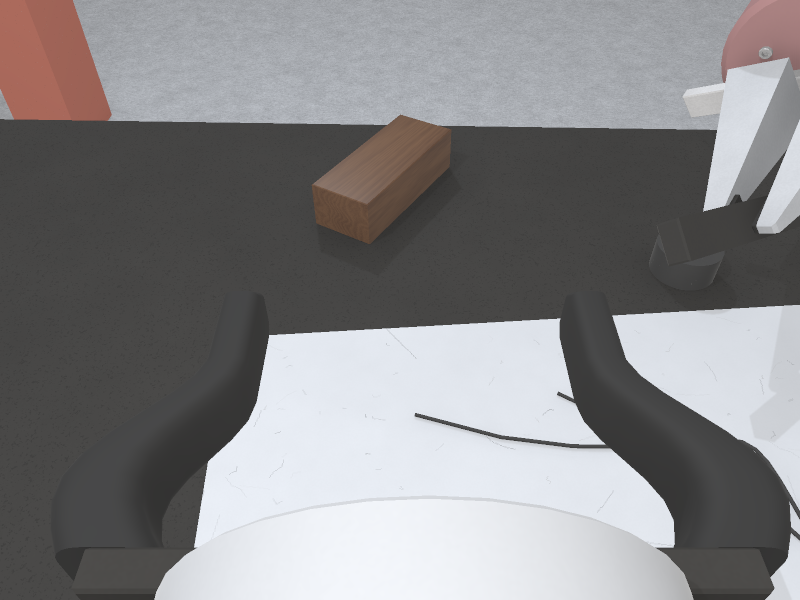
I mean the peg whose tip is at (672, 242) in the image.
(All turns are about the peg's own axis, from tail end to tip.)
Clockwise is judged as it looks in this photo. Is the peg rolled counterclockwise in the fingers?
yes
